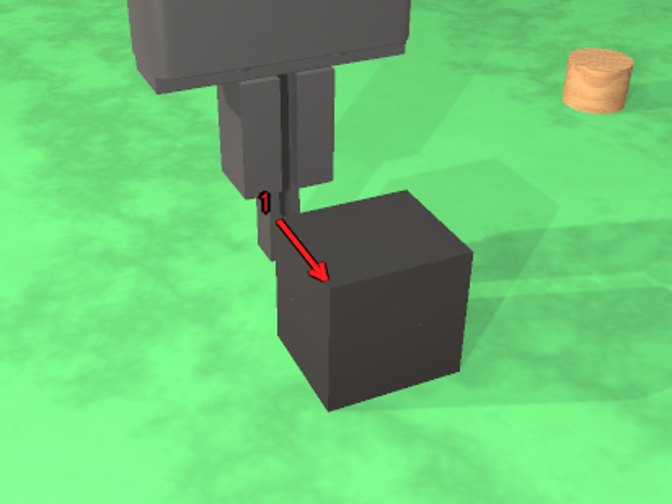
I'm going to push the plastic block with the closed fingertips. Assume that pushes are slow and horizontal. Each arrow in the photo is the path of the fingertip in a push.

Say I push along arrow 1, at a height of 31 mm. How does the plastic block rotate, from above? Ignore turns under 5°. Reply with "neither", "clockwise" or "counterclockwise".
counterclockwise
